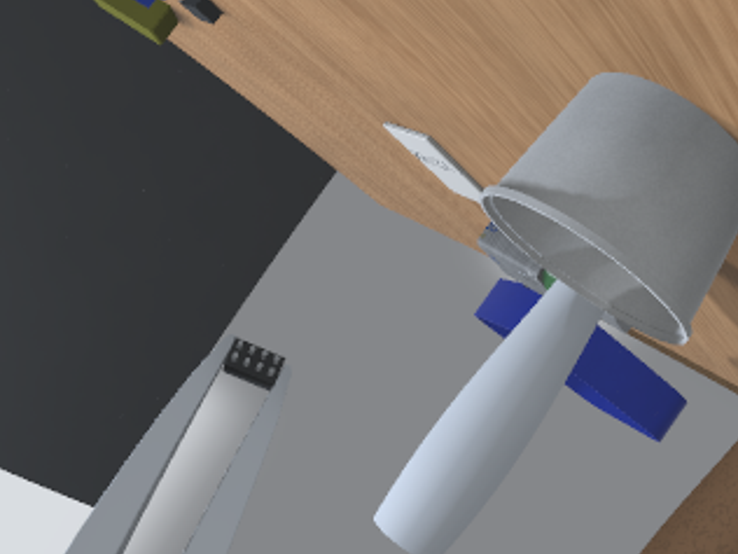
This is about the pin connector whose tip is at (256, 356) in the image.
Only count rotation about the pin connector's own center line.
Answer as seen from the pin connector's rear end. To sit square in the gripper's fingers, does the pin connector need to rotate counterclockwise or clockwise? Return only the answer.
counterclockwise
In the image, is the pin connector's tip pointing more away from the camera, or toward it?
toward
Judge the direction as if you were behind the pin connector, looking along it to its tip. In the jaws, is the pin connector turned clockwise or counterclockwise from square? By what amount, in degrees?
clockwise, 7°
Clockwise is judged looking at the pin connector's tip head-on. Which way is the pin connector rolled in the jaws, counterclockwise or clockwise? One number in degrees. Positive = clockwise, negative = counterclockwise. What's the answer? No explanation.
-7
